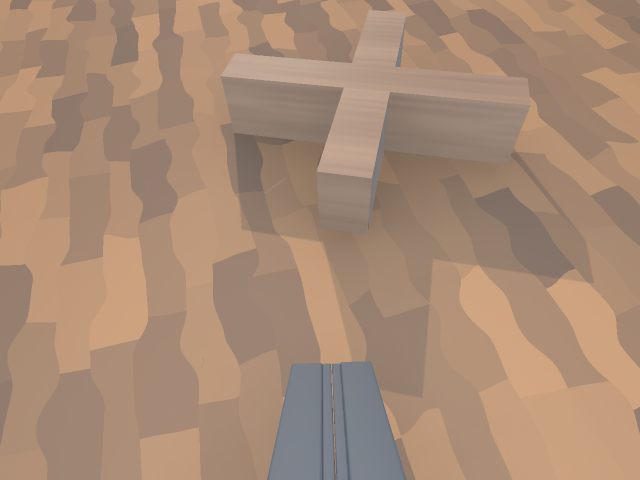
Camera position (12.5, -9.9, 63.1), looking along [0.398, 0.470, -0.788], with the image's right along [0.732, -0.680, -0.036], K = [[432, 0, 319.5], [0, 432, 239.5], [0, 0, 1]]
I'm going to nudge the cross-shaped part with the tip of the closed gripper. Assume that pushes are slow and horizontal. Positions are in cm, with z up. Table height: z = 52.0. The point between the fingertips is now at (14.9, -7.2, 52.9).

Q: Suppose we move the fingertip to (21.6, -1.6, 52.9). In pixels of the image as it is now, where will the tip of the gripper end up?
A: (357, 144)

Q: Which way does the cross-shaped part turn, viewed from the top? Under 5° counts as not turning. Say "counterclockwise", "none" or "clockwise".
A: none
